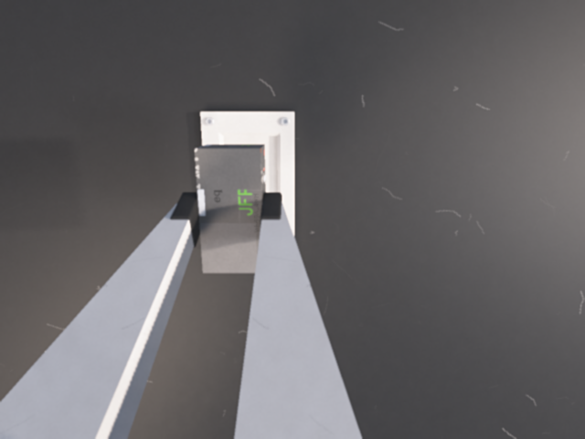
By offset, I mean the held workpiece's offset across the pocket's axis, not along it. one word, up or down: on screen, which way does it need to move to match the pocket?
down
